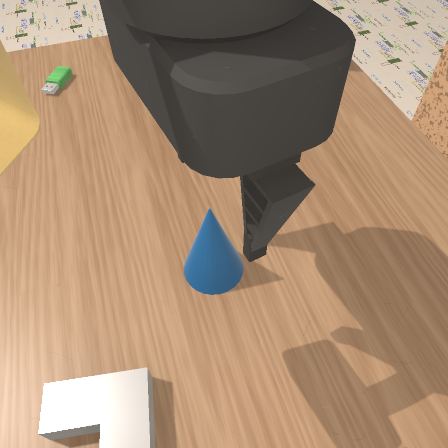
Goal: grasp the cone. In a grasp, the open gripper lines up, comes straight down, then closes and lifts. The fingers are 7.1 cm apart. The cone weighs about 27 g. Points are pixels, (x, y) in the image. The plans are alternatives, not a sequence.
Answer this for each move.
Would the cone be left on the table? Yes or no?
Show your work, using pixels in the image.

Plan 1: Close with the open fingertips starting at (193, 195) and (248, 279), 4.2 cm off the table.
Way in: clear.
The fingers overlap it by 2.2 cm from their tips.
Width at the pads: 1.4 cm
Once gripped, the pads press on it about 20° from head-on.
Weight: about 27 g
Center of mass: (212, 254), 0.3 cm horizontally from the middle of where it's gripped
The pads can hold that.
Answer: No

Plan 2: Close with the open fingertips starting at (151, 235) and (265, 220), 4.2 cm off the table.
Way in: clear.
The fingers overlap it by 2.2 cm from their tips.
Width at the pads: 1.4 cm
Once gripped, the pads press on it about 15° from head-on.
Weight: about 27 g
Center of mass: (212, 254), 0.3 cm horizontally from the middle of where it's gripped
The pads can hold that.
Answer: No

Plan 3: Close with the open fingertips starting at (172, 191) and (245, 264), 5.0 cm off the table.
Way in: clear.
The fingers overlap it by 1.5 cm from their tips.
Width at the pads: 0.9 cm
Once gripped, the pads press on it about 15° from head-on.
Weight: about 27 g
Center of mass: (212, 254), 0.2 cm horizontally from the middle of where it's gripped
The pads can hold that.
Answer: No

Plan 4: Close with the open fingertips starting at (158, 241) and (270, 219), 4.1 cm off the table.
Way in: clear.
The fingers overlap it by 2.4 cm from their tips.
Width at the pads: 1.5 cm
Once gripped, the pads press on it about 20° from head-on.
Weight: about 27 g
Center of mass: (212, 254), 0.2 cm horizontally from the middle of where it's gripped
The pads can hold that.
Answer: No

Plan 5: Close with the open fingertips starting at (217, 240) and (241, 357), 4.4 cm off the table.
Way in: a finger hits the cone at (210, 213).
Answer: Yes

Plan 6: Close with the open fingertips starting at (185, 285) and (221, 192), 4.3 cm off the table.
Way in: clear.
The fingers overlap it by 2.1 cm from their tips.
Width at the pads: 1.3 cm
Once gripped, the pads press on it about 20° from head-on.
Weight: about 27 g
Center of mass: (212, 254), 0.3 cm horizontally from the middle of where it's gripped
The pads can hold that.
Answer: No
